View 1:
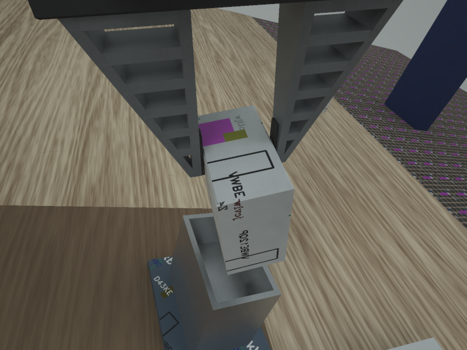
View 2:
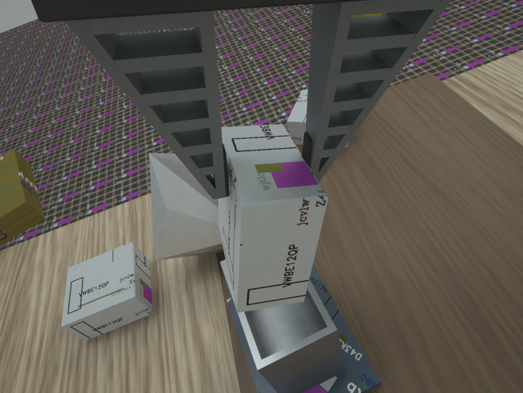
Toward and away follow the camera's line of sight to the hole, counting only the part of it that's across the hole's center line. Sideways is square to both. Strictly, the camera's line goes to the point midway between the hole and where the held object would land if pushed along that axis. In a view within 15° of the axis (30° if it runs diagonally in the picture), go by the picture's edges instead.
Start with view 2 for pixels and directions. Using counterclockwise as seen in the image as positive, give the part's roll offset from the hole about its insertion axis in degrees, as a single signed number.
-6

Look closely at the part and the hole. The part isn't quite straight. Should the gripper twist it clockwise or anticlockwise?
anticlockwise

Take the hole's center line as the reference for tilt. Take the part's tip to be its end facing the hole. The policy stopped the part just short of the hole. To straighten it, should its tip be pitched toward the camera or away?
Its tip should be pitched away from the camera.

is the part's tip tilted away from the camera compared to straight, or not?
no

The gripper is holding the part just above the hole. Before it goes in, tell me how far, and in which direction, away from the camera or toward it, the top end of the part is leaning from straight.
2 degrees, away from the camera

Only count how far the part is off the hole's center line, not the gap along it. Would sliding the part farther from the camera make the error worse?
Yes

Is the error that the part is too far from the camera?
Yes

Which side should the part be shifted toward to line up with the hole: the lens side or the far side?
the lens side

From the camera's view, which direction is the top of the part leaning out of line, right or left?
Right
